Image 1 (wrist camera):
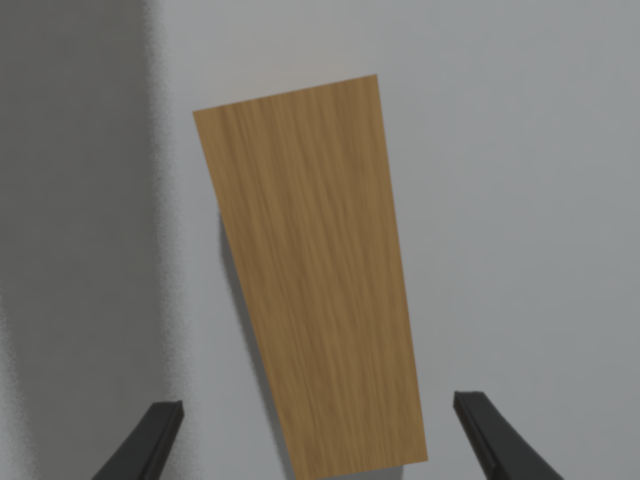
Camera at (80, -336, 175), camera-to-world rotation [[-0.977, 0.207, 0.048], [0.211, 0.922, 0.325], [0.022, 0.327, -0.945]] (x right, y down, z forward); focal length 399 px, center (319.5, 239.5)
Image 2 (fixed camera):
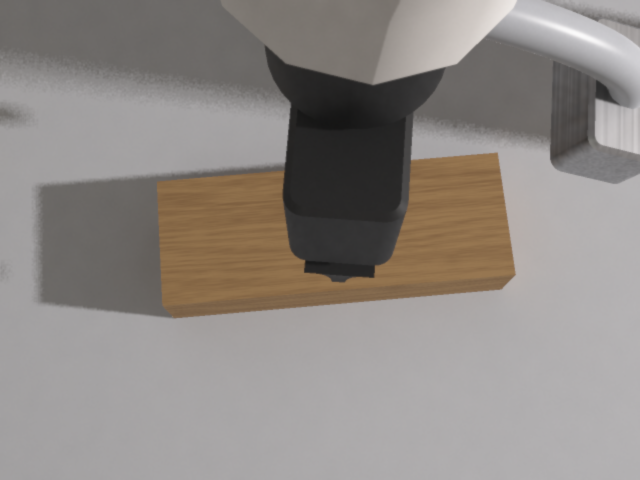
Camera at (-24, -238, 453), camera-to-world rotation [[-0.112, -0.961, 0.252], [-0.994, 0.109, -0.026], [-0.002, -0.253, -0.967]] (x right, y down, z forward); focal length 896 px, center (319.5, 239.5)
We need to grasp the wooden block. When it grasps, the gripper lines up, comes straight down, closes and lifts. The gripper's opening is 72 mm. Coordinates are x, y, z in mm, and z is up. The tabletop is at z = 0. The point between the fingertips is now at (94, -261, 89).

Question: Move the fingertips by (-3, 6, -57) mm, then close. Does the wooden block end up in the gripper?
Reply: Yes.
